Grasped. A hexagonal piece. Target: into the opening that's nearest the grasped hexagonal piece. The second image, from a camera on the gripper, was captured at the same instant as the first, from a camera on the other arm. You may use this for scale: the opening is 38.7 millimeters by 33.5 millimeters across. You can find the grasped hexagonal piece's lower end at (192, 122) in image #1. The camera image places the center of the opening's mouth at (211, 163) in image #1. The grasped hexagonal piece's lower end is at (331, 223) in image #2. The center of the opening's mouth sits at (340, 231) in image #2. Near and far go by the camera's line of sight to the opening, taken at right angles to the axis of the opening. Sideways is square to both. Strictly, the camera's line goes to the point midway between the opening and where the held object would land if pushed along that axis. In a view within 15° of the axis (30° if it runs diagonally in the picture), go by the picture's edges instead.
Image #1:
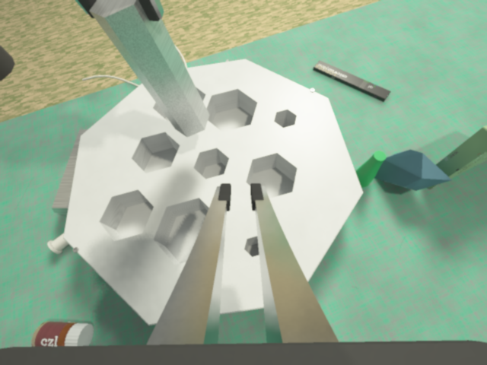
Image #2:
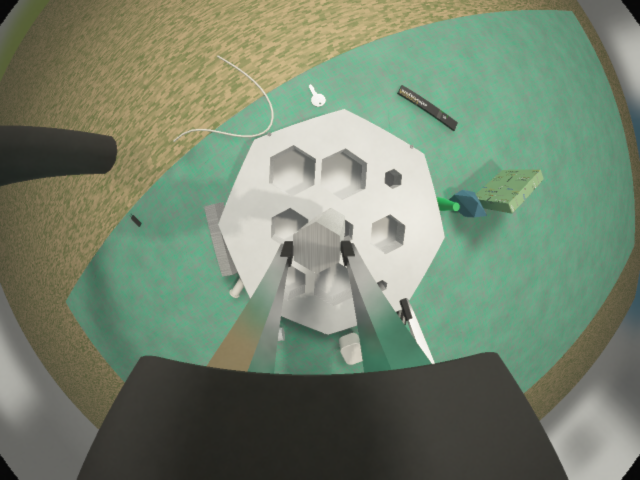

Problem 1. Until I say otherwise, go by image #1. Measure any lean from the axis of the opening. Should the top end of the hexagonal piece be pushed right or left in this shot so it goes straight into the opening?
Right.
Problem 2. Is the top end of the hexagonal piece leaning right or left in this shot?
Left.
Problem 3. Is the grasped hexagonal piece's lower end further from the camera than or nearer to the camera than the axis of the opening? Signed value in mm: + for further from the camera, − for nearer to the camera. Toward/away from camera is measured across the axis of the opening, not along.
22.1
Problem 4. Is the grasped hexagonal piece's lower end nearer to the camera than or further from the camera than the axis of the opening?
further
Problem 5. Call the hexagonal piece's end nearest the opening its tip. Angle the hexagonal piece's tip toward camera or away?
away
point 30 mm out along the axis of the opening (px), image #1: (205, 147)
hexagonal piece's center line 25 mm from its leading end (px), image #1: (180, 102)
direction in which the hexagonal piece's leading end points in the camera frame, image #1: [0.22, 0.44, 0.87]
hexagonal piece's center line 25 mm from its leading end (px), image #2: (328, 227)
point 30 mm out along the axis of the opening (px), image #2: (342, 236)
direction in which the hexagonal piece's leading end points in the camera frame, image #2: [0.13, -0.21, 0.97]
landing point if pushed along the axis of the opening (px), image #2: (328, 218)
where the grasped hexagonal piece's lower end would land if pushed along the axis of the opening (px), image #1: (202, 147)
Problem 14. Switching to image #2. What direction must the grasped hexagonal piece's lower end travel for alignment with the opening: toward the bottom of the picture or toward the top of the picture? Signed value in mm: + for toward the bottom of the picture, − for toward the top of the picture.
16.9
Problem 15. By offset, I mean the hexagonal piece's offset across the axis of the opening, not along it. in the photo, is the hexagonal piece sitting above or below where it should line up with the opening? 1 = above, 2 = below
1
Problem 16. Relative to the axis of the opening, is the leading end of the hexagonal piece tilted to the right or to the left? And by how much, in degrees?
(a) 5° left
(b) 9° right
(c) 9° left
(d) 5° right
b
